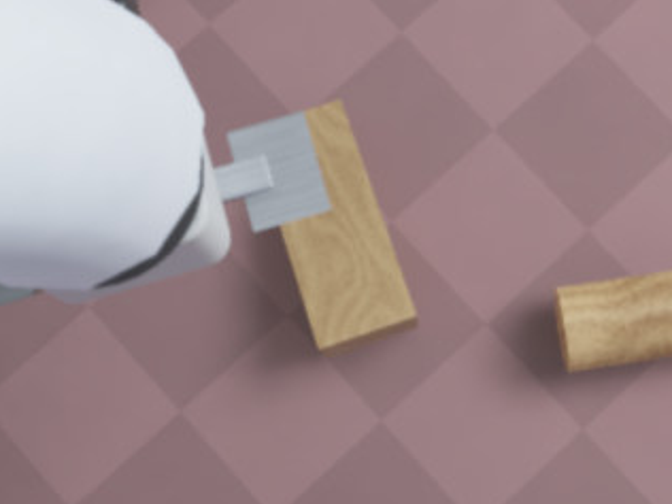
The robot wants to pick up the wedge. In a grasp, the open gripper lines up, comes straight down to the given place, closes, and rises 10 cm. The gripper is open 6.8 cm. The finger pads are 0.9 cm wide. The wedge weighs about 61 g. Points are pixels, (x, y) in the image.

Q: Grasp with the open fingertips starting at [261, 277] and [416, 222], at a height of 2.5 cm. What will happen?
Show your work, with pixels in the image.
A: Way in: clear.
The fingers overlap it by 0.5 cm from their tips.
Width at the pads: 4.0 cm
Once gripped, the pads press on it head-on.
Weight: about 61 g
Center of mass: [342, 255], 0.1 cm horizontally from the middle of where it's gripped
The pads can hold that.
Answer: It's held firmly, and lifts cleanly.
